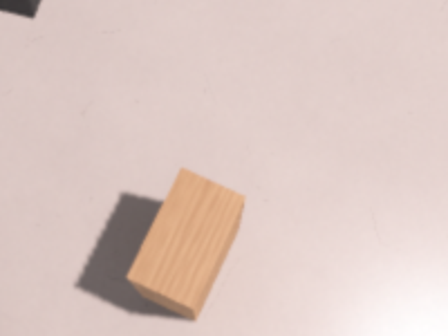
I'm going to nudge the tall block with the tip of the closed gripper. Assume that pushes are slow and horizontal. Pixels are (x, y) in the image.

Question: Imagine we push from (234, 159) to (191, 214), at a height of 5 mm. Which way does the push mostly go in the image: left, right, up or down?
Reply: down

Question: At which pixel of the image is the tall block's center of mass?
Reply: (189, 251)

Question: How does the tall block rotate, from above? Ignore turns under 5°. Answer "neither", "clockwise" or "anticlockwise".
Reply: anticlockwise
